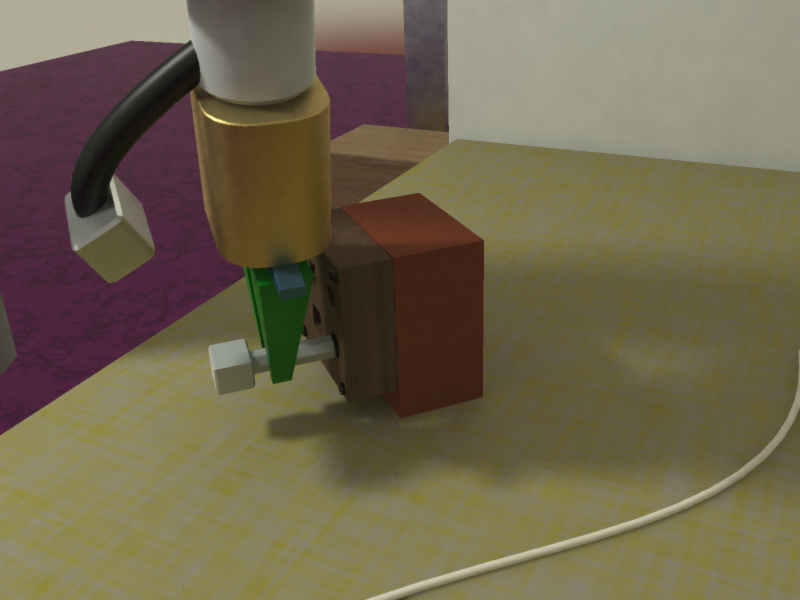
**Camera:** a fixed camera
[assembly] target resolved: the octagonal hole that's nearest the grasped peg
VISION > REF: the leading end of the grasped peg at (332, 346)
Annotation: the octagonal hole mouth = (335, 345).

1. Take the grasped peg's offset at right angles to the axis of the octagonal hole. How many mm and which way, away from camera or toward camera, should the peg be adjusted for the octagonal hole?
4 mm toward the camera.

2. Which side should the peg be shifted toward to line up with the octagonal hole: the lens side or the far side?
the lens side

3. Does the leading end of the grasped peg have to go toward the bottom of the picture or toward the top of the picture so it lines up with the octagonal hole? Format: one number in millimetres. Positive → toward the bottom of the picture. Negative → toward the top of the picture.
0

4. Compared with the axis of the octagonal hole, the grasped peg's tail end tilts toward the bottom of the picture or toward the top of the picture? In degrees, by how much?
up, 1°

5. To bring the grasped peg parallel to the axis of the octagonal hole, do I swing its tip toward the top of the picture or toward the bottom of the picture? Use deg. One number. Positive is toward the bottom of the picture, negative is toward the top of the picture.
-1

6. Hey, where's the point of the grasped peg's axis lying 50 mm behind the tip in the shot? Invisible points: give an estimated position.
(232, 366)

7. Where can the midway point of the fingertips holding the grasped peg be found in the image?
(276, 367)

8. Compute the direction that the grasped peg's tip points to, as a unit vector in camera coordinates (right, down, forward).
[0.94, -0.18, 0.28]

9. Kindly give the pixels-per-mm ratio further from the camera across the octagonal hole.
0.5

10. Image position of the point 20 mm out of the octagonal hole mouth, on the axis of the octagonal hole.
(296, 354)

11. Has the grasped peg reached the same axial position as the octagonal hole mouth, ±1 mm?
yes

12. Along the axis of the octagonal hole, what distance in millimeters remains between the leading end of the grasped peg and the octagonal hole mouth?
0 mm

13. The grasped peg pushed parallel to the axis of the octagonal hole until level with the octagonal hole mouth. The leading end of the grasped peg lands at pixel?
(333, 346)

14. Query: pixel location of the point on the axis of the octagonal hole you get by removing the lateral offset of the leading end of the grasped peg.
(334, 345)

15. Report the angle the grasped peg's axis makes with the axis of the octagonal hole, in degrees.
3°
